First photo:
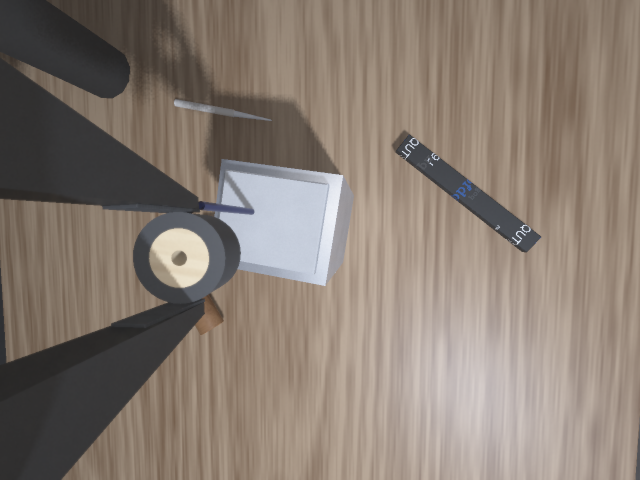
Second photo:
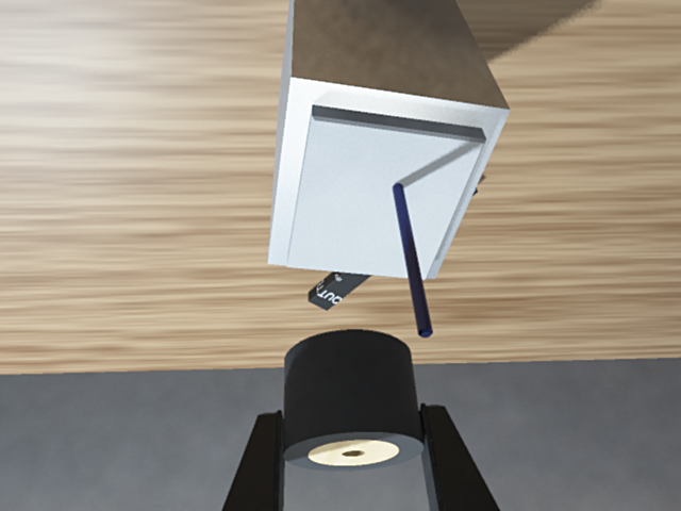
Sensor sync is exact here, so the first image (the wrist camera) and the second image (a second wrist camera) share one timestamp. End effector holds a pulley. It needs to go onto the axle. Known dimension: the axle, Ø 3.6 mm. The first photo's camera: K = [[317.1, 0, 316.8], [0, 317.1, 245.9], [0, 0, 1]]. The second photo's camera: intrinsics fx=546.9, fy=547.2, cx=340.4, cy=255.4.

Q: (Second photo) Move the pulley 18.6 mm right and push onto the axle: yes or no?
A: No. Swing the pulley's back end 10° closer to the camera, pivoting on its leading end. Then make that move, and slide it straight on.
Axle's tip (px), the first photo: [199, 205]
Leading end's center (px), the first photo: [203, 252]
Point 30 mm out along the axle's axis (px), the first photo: [146, 199]
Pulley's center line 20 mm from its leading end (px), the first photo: [181, 257]
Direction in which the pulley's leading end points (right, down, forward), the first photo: [-0.01, -0.06, 1.00]
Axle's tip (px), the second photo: [425, 335]
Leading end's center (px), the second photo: [347, 356]
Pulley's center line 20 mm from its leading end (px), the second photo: [353, 444]
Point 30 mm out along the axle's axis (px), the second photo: [449, 460]
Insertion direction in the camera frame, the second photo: [-0.05, -0.71, 0.70]
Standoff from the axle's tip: 3.4 mm
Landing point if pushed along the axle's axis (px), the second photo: [346, 344]
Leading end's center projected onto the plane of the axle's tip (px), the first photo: [207, 252]
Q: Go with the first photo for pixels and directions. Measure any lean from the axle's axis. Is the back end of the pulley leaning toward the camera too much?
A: Yes
